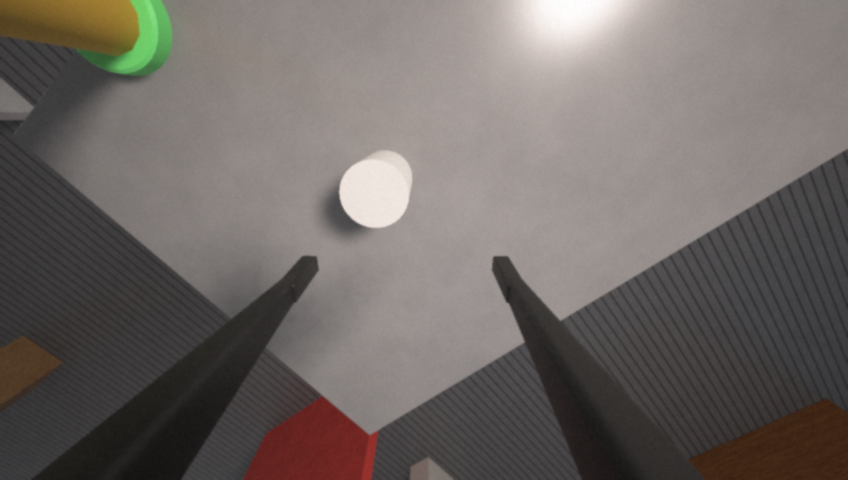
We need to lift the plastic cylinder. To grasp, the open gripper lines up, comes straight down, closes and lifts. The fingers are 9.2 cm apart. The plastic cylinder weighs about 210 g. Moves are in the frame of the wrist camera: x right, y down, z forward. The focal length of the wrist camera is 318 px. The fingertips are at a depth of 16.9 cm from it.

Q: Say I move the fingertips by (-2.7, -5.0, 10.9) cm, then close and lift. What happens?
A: It's held firmly, and lifts cleanly.

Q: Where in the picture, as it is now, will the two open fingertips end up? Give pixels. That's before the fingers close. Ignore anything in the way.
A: (328, 196) and (434, 196)

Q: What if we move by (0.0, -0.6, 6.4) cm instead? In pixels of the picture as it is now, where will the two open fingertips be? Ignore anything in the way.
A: (347, 248) and (473, 248)

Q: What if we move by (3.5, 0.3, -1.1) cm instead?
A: (382, 270) and (567, 270)
